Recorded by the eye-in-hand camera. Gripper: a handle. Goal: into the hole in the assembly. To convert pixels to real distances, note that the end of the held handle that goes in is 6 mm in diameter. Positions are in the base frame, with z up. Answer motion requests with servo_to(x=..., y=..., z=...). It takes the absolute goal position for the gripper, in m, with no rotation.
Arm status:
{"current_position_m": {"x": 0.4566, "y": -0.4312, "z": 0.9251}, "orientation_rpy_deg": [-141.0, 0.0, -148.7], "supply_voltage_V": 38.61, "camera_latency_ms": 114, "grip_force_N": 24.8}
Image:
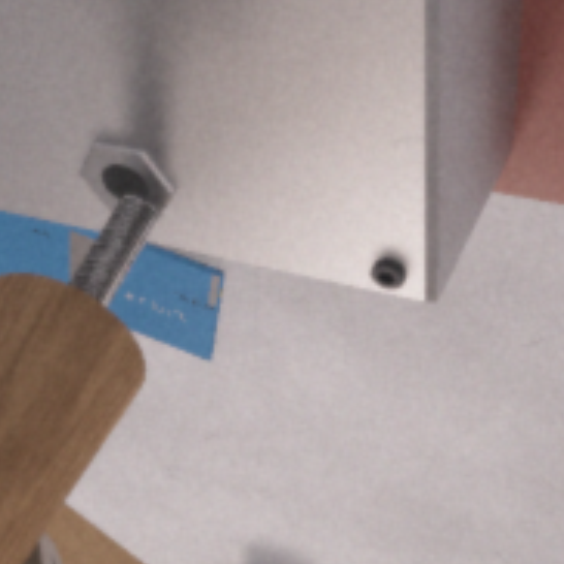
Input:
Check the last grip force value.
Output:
24.8 N
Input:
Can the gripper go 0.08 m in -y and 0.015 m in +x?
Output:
servo_to(x=0.4716, y=-0.5112, z=0.9251)
